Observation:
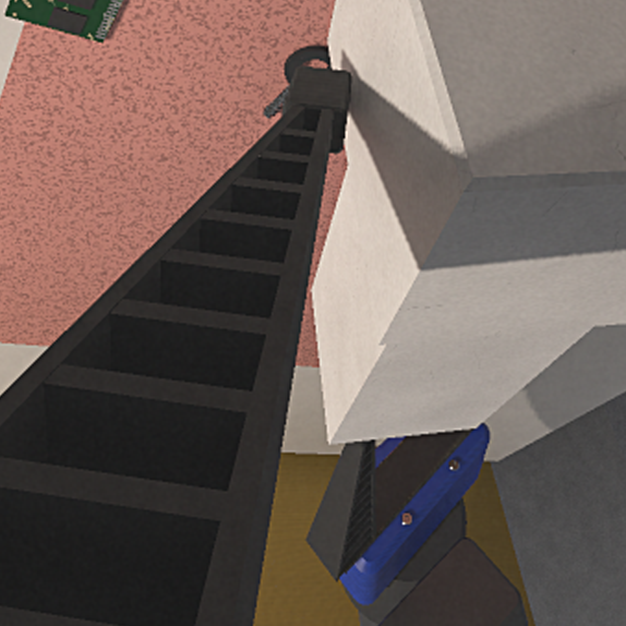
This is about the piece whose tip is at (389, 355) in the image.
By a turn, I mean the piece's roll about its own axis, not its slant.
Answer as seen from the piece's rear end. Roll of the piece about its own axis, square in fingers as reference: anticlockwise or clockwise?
anticlockwise
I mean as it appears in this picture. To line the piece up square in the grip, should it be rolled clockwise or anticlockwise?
clockwise
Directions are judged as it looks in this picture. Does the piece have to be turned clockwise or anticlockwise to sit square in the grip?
clockwise
